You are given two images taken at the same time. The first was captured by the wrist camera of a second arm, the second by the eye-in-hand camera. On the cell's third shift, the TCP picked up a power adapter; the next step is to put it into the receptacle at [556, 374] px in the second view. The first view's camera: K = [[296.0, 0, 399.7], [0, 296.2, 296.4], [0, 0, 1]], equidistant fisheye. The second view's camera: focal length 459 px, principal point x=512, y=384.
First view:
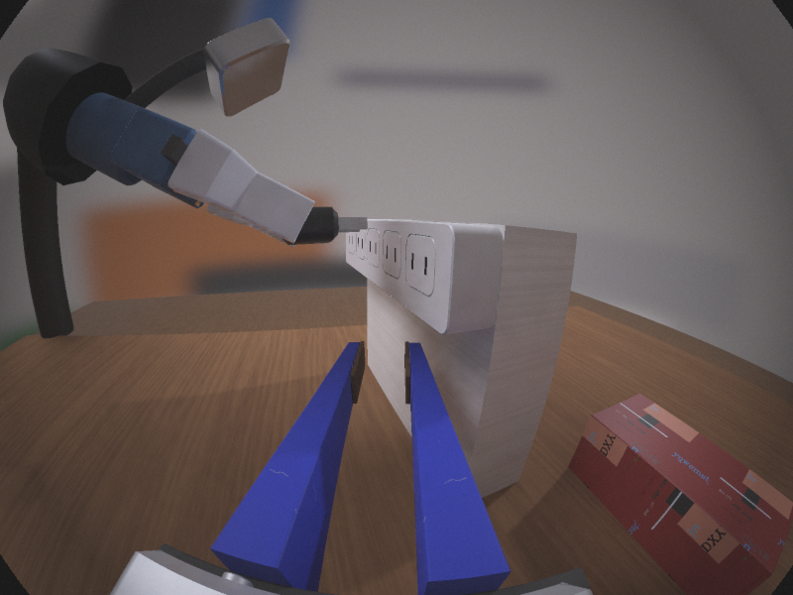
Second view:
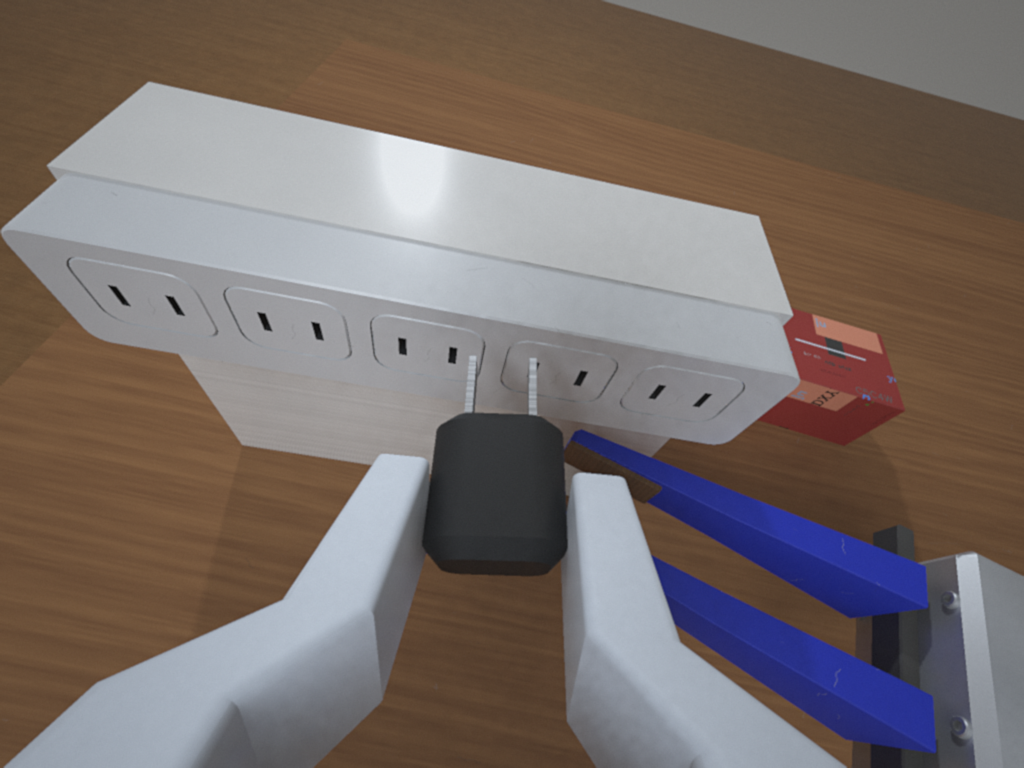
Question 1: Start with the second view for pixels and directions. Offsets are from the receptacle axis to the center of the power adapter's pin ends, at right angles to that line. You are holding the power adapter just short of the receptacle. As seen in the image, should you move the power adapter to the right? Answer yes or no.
Yes
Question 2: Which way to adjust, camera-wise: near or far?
Far.
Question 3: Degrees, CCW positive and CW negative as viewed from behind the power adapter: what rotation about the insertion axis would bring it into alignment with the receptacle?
-8°
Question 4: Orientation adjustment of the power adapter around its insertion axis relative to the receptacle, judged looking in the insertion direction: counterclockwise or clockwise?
clockwise
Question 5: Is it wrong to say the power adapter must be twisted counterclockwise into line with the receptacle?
Yes
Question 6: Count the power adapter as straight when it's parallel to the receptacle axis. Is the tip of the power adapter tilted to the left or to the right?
The tip is tilted to the left.
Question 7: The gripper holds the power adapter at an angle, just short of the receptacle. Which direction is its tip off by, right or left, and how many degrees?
Left, 4 degrees
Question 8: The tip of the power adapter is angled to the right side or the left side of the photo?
It is angled to the left side.
